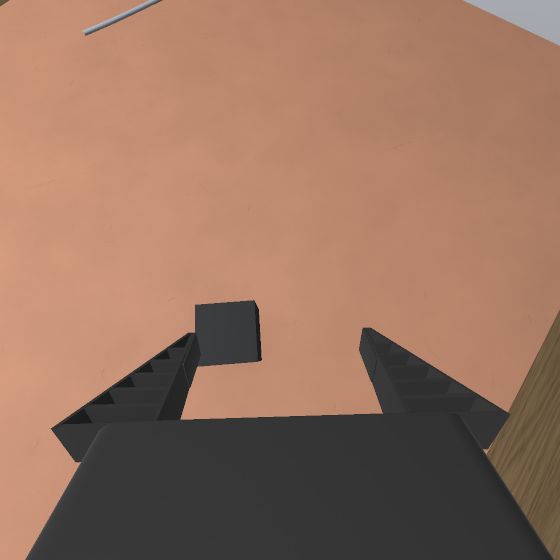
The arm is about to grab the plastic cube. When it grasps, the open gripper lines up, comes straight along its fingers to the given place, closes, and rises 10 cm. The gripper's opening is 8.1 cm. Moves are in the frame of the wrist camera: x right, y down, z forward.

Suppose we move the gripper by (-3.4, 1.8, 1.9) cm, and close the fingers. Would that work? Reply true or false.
false

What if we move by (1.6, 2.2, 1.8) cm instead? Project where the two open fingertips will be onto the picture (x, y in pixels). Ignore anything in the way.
(235, 375) and (379, 371)

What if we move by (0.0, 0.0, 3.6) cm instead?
(215, 330) and (343, 326)

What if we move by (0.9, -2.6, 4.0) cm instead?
(230, 288) and (355, 285)
